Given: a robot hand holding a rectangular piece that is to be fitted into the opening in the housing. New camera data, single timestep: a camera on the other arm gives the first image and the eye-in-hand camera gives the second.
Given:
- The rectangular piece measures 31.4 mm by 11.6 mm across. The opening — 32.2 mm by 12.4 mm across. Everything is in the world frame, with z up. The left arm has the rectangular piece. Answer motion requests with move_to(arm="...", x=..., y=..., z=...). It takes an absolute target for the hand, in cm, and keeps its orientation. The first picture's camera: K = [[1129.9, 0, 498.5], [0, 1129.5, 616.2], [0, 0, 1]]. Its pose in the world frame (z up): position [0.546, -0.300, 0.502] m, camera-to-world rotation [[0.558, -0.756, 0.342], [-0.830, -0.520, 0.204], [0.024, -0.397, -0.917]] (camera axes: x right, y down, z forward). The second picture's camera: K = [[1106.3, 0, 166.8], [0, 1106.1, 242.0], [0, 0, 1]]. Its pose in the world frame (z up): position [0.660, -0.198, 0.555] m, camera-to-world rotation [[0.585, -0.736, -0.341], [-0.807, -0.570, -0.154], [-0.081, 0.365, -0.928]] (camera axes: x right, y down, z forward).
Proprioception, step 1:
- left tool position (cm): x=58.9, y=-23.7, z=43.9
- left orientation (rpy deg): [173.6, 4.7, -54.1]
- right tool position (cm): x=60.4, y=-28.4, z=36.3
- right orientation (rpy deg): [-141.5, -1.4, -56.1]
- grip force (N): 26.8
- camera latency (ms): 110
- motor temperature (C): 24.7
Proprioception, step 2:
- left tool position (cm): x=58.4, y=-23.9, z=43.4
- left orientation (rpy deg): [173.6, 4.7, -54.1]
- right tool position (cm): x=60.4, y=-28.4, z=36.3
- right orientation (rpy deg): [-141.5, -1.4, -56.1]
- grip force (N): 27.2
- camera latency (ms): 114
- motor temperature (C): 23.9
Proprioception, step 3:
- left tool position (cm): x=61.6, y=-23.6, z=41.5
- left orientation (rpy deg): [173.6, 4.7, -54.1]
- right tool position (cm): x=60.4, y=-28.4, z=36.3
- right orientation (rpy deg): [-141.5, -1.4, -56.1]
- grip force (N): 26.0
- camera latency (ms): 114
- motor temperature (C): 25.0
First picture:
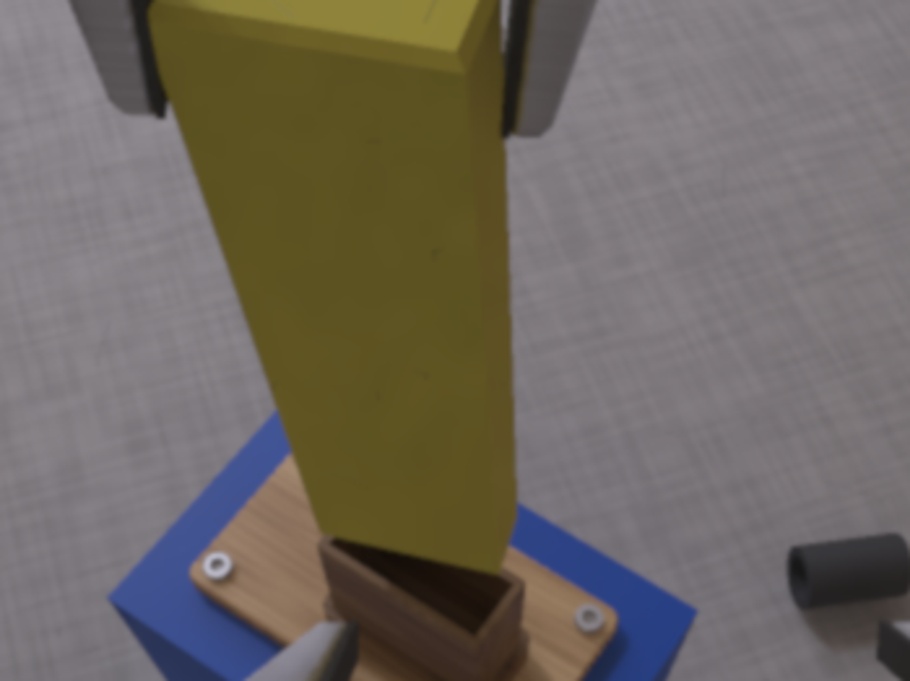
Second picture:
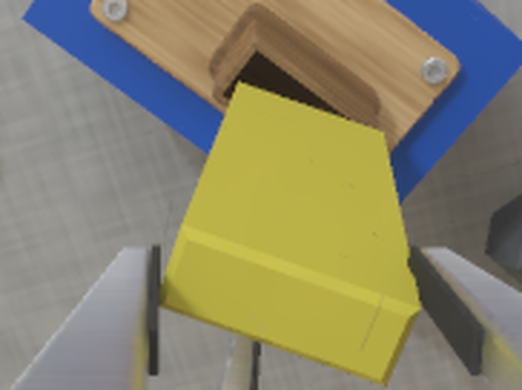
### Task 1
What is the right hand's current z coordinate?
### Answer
36.3 cm

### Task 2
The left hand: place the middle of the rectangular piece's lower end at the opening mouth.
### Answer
move_to(arm="left", x=61.6, y=-23.6, z=40.2)
